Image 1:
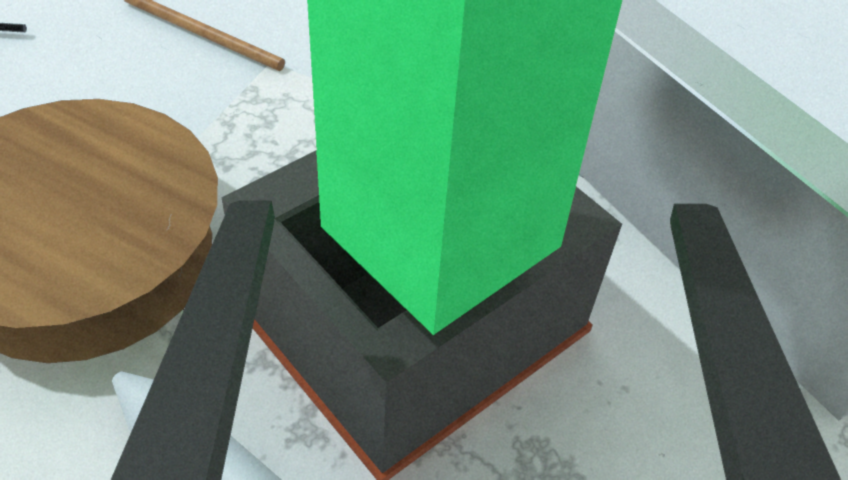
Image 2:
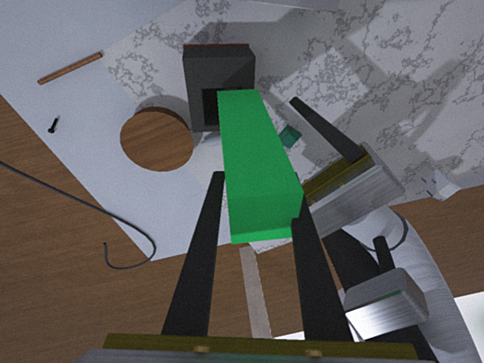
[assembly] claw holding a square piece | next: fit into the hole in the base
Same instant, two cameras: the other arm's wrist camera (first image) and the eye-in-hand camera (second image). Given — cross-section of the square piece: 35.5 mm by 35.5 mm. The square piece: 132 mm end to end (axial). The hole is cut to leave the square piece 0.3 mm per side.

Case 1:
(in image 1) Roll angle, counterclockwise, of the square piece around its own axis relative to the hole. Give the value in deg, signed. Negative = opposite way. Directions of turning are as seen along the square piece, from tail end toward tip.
+1
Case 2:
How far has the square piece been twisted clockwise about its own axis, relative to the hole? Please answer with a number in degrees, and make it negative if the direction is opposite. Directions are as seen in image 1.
-1
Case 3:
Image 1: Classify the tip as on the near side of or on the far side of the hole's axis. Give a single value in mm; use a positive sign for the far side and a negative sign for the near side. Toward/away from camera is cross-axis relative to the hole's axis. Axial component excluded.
-8.5
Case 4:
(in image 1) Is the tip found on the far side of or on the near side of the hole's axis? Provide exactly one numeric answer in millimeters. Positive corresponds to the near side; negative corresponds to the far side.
+8.5
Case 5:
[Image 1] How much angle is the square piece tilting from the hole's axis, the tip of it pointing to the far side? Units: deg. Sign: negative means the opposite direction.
-1
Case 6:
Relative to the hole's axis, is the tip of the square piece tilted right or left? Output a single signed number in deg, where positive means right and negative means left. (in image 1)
+1
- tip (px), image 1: [440, 236]
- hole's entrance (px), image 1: [393, 231]
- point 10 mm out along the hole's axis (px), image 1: [394, 201]
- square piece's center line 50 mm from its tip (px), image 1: [459, 36]
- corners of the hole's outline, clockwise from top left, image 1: [280, 219], [405, 152], [506, 244], [378, 325]
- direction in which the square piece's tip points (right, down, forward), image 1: [-0.05, 0.66, 0.75]
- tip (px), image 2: [237, 109]
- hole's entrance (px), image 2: [222, 107]
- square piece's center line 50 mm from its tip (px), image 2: [244, 137]
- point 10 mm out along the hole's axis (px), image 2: [223, 112]
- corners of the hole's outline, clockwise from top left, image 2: [201, 89], [241, 87], [241, 123], [205, 125]
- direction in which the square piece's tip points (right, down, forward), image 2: [-0.12, -0.66, 0.75]
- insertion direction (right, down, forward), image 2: [-0.14, -0.66, 0.74]
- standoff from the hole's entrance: 9.6 mm
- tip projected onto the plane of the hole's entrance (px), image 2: [236, 105]
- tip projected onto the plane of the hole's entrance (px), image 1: [437, 264]
